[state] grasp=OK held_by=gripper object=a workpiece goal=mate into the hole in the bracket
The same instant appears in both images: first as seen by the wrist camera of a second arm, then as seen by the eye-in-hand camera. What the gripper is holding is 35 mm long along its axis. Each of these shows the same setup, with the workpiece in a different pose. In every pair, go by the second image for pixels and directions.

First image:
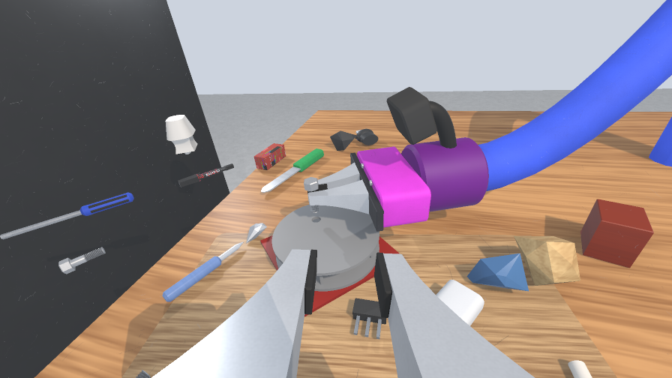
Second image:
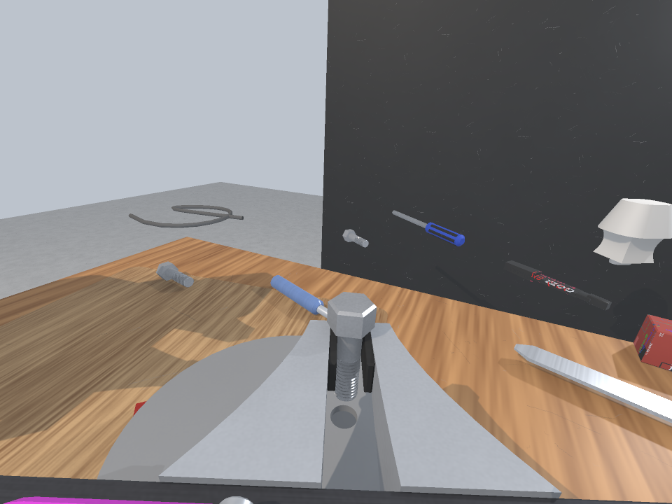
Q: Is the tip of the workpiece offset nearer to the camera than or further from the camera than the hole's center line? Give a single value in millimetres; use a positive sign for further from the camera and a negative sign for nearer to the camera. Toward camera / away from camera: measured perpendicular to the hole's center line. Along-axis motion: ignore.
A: 0
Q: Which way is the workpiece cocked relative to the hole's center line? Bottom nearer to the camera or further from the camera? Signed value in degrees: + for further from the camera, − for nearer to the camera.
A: 0
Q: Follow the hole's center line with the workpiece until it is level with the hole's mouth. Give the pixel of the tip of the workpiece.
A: (343, 416)
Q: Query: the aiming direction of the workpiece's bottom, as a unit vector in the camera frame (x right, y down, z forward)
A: [-0.05, 0.93, 0.38]
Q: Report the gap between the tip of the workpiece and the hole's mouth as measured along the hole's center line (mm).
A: 11 mm

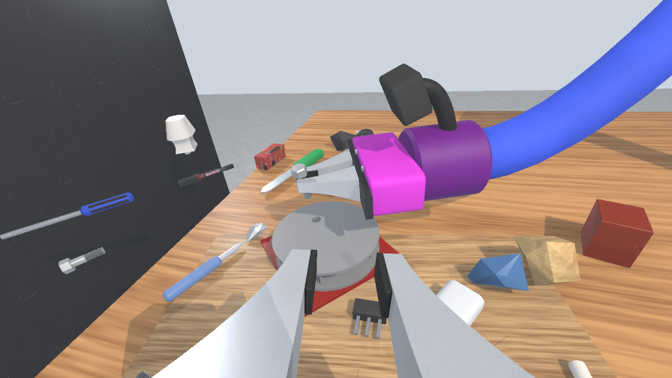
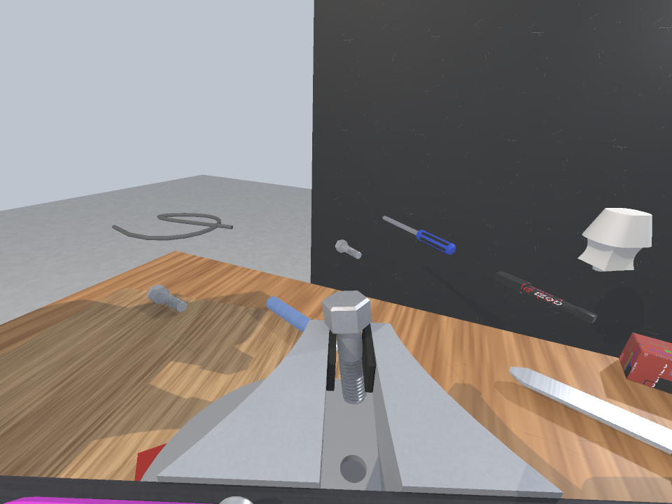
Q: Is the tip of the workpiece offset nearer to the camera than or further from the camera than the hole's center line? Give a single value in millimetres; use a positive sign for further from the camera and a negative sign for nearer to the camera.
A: 4
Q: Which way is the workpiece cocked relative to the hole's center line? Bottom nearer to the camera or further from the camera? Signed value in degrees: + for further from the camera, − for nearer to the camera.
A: -6
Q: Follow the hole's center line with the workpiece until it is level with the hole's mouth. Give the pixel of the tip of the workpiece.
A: (349, 454)
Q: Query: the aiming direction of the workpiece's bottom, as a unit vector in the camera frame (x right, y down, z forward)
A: [0.09, 0.96, 0.28]
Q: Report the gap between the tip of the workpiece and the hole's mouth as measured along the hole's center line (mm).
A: 30 mm

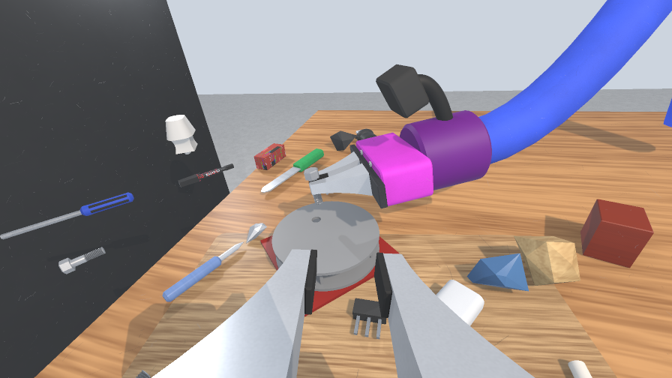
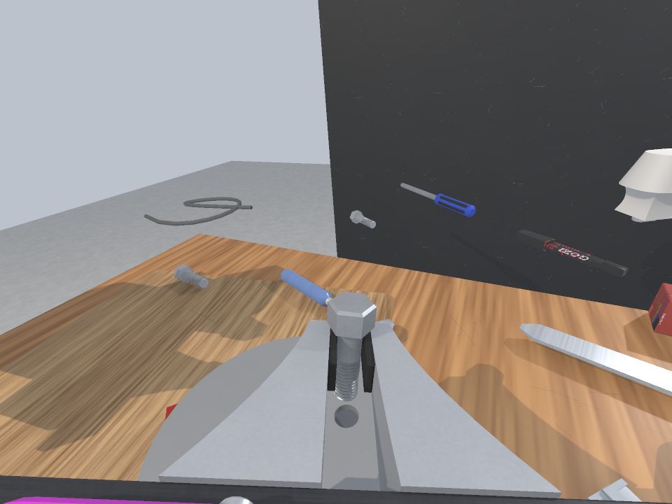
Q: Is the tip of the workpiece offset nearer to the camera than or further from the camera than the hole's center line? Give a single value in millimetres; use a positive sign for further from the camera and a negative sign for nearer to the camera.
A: -5
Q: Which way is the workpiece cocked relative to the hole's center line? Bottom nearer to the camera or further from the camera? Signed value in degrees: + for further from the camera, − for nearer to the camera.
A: -6
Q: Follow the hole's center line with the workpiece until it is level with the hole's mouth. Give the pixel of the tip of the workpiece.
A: (348, 428)
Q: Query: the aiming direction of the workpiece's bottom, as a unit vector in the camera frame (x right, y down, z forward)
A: [-0.05, 0.93, 0.38]
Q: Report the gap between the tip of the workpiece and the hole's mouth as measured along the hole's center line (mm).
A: 20 mm

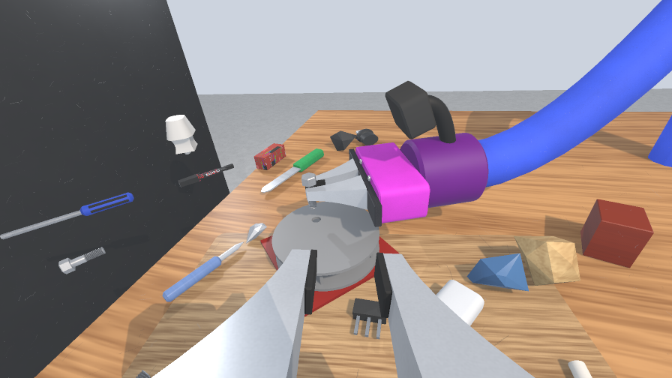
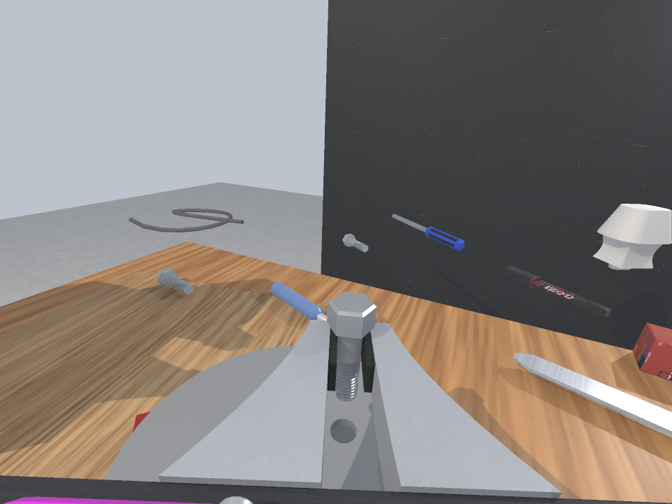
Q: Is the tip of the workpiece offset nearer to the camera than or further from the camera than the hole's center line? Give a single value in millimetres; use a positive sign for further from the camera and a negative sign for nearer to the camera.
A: 1
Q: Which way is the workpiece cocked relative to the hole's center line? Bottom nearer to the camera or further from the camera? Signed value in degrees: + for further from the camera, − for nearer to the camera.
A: 0
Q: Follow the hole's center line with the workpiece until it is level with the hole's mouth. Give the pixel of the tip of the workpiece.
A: (343, 426)
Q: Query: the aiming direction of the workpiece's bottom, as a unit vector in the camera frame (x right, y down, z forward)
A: [-0.05, 0.93, 0.38]
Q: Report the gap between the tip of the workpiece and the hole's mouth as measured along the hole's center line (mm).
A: 16 mm

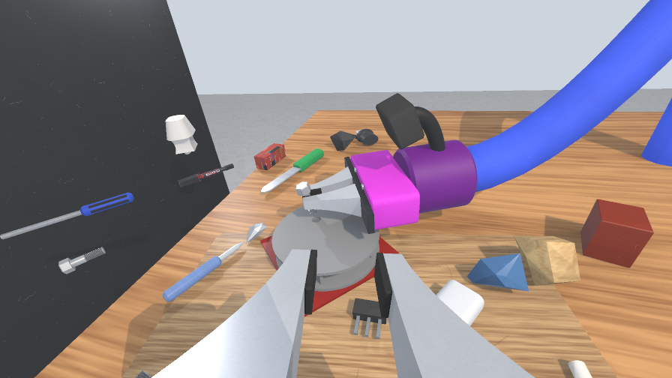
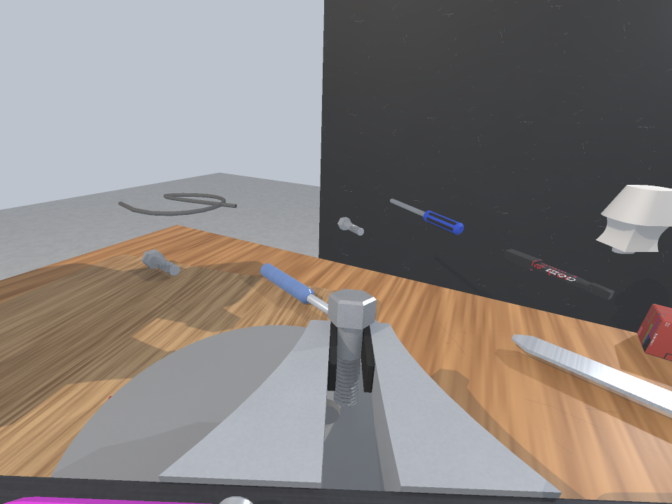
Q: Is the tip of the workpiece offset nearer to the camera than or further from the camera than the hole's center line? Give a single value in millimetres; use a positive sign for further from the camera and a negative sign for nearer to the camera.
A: 1
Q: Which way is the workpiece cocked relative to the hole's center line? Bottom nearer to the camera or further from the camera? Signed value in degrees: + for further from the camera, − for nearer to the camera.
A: -13
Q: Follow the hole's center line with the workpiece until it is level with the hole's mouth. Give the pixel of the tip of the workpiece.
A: (344, 408)
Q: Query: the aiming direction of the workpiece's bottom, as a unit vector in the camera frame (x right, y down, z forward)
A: [-0.06, 0.98, 0.18]
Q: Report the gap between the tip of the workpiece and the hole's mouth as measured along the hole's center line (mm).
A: 4 mm
